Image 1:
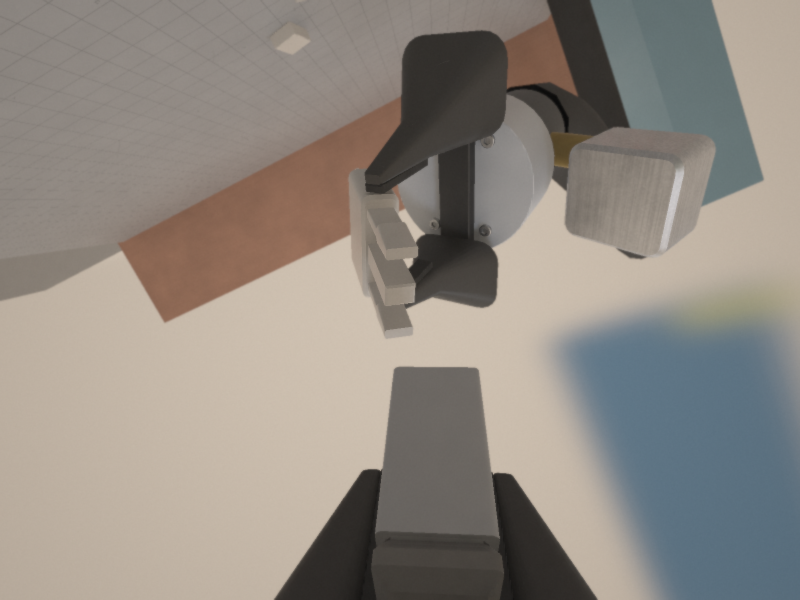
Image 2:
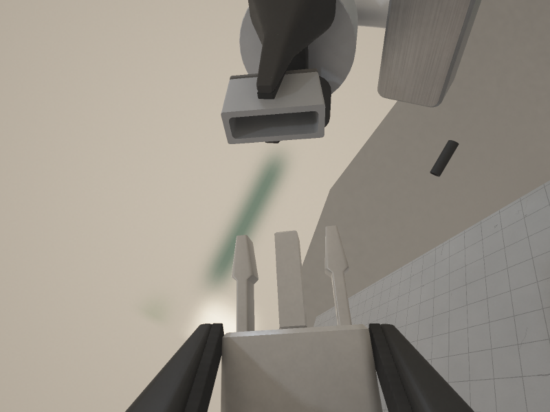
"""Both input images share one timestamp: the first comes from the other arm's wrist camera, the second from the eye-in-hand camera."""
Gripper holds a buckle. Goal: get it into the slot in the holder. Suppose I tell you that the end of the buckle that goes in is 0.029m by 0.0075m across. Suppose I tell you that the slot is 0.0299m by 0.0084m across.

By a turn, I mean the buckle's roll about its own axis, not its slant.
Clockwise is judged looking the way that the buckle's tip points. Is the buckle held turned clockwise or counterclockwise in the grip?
counterclockwise
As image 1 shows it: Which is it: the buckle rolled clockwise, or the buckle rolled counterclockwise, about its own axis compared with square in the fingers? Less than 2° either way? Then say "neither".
clockwise
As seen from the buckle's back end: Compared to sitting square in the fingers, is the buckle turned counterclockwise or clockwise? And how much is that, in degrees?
6° counterclockwise
